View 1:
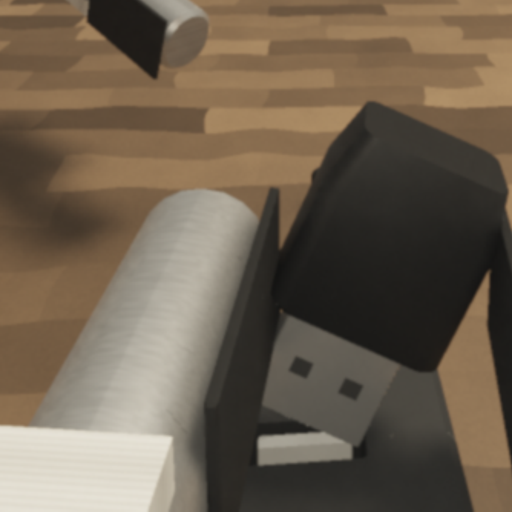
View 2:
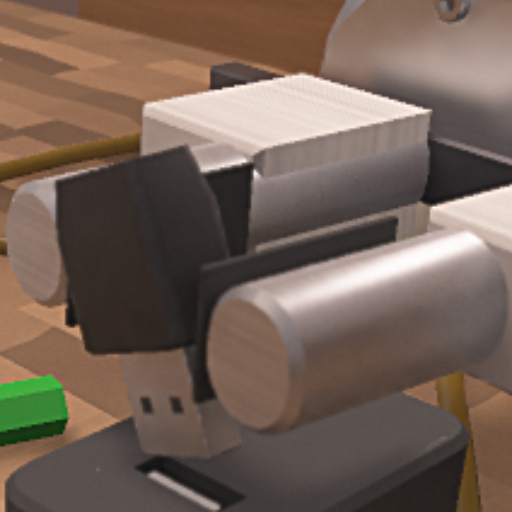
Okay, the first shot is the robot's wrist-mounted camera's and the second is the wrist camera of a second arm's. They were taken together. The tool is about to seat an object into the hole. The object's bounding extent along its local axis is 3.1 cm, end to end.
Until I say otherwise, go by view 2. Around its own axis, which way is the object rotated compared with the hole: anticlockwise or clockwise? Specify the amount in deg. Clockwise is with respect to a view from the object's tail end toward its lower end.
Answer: 8.1° clockwise
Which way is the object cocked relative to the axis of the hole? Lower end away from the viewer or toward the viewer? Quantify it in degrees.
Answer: 16.2° toward
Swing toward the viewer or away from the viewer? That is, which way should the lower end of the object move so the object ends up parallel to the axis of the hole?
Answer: Away
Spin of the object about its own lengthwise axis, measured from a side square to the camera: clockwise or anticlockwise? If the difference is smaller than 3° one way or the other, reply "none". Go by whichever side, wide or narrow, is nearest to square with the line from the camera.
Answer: Anticlockwise
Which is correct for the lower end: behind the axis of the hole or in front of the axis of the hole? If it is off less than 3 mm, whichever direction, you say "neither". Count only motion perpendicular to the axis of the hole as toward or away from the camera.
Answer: neither
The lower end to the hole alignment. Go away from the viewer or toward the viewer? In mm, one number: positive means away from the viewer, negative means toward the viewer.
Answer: +0.1
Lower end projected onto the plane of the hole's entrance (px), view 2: [189, 482]
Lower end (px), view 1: [304, 407]
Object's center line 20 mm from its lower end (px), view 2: [145, 266]
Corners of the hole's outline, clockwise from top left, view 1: [246, 424], [363, 416], [367, 457], [243, 466]
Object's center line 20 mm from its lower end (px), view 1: [387, 241]
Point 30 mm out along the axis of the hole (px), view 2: [208, 214]
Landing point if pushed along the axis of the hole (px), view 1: [305, 439]
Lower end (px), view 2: [191, 450]
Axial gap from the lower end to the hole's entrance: 3.9 mm
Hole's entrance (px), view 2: [189, 482]
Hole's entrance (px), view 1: [305, 440]
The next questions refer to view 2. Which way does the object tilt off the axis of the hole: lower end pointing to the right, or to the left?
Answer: Right
